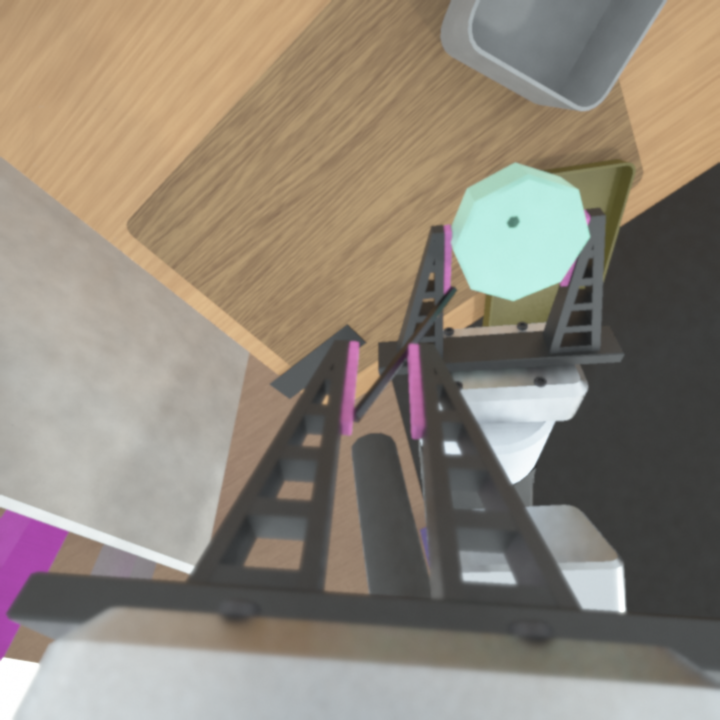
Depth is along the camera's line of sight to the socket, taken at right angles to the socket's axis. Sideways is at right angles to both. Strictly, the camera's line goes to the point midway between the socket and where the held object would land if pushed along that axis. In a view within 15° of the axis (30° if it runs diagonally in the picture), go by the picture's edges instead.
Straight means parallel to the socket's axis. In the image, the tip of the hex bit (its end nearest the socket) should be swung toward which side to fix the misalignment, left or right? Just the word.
left

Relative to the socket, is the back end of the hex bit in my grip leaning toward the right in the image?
No

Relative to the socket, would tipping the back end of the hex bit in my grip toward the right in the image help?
Yes

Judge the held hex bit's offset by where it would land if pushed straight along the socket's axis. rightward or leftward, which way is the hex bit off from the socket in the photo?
leftward

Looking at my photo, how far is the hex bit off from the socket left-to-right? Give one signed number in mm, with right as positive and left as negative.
-23.9 mm

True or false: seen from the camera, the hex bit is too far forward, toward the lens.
False
